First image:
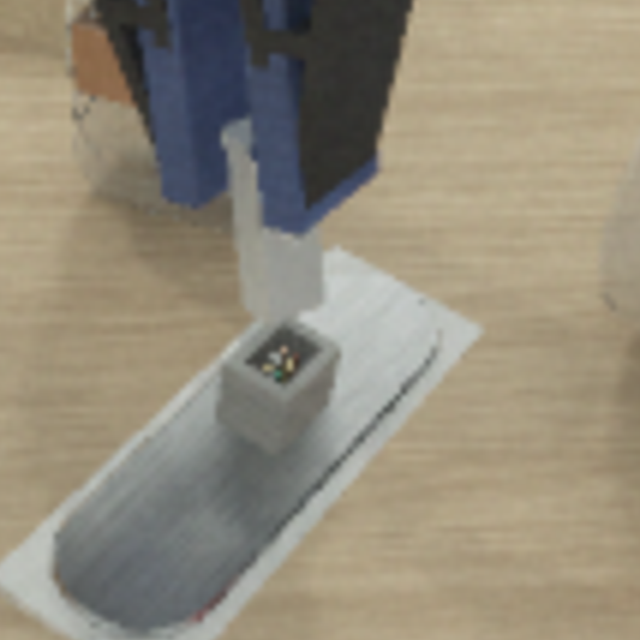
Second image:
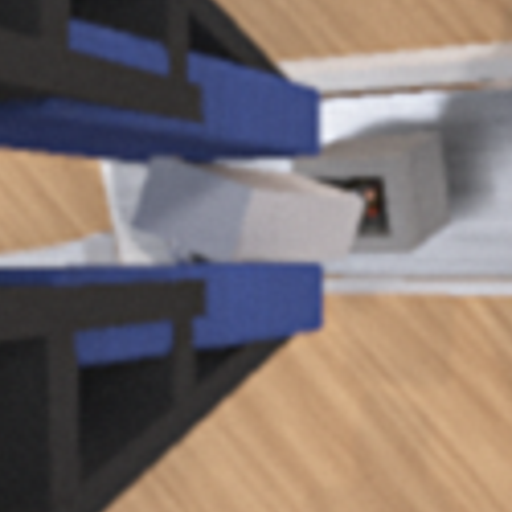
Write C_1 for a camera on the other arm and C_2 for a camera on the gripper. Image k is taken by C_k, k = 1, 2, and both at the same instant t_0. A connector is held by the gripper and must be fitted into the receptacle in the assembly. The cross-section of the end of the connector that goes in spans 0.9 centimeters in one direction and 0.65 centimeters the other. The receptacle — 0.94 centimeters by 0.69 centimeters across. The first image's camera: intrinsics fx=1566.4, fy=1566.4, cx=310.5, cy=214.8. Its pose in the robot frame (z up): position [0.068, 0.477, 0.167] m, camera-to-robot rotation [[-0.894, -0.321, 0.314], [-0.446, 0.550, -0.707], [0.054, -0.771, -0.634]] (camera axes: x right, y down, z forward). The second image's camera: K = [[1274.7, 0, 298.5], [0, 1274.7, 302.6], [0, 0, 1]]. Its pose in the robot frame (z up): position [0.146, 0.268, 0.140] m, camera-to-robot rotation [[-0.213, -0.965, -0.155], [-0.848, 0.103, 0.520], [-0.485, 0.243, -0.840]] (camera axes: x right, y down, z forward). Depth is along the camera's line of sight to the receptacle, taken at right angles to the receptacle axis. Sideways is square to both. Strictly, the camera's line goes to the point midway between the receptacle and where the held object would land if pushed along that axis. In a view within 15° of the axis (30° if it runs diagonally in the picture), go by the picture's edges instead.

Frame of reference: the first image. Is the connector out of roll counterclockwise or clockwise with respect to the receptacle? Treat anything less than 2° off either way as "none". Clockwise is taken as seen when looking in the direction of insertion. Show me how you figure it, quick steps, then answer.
Across its leading end, its midline runs from [257, 319] to [312, 295]
Matched to the receptacle, that would run from [266, 323] to [303, 291]
So it's rolled about 20° clockwise
So: clockwise

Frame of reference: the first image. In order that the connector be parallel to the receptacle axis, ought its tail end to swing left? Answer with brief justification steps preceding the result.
Leading end at [285, 307]
10 mm back along its center line: [279, 243]
If it were straight, that would be at [294, 254]
The difference has a component of 17.2 px left
At about 7.62 px/mm, that's 17.2 / 7.62 = 2.3 mm
Its tail end leans asin(2.3 / 10) = 13° that way, so its leading end points right
So: no

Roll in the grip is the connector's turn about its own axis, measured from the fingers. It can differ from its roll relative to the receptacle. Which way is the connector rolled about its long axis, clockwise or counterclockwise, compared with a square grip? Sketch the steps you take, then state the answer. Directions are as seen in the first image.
Across its leading end, its midline runs from [257, 319] to [312, 295]
Square in the fingers, that would run from [266, 323] to [303, 291]
So it's rolled about 20° clockwise
So: clockwise

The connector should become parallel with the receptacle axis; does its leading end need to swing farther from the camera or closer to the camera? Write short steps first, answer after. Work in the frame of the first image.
Leading end at [285, 307]
10 mm back along its center line: [279, 243]
If it were straight, that would be at [294, 254]
The difference has a component of 10.9 px farther from the camera
At about 5.23 px/mm, that's 10.9 / 5.23 = 2.1 mm
Its tail end leans asin(2.1 / 10) = 12° that way, so its leading end points closer to the camera
So: farther

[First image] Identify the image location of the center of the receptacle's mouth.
[283, 354]

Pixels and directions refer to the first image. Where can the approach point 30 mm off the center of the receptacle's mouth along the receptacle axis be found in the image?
[312, 192]

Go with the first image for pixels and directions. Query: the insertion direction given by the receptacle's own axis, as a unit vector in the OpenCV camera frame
[-0.13, 0.73, 0.67]

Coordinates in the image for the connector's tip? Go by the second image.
[320, 215]

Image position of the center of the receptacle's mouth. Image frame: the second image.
[349, 207]

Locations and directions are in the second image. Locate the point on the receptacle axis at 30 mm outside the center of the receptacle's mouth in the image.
[205, 295]

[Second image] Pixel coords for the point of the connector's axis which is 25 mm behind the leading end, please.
[204, 209]

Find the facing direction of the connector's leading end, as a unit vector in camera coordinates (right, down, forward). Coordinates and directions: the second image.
[0.43, -0.04, 0.90]

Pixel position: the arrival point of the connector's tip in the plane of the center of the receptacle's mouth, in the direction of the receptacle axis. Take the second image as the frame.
[352, 196]

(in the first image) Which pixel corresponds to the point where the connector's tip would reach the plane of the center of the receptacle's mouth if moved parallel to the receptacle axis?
[278, 346]
